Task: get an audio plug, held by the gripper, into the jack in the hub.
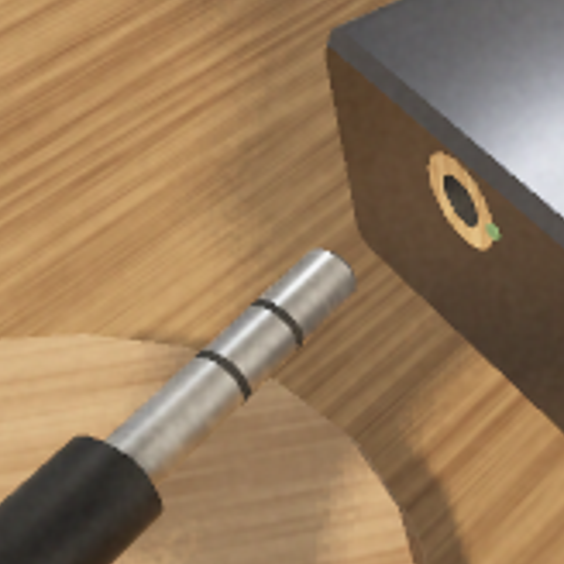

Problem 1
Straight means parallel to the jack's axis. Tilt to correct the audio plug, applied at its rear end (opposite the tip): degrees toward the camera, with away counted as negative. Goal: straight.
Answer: -14°
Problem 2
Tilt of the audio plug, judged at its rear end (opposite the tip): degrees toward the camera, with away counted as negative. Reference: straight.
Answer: 14°
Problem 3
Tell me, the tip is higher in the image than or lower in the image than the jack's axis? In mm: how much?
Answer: 0.0 mm
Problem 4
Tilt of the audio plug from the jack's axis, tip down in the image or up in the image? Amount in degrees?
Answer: 14° up
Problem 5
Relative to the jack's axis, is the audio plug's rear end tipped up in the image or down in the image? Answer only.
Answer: Down
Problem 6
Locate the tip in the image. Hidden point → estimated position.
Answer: [337, 267]
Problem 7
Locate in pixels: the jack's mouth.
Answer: [460, 201]
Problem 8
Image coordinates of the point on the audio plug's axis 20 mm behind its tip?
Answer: [197, 400]
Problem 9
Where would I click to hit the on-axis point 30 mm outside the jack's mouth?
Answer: [201, 340]
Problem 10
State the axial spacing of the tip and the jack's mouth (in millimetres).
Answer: 15.2
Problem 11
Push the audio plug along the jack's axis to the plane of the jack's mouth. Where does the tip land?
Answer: [460, 201]
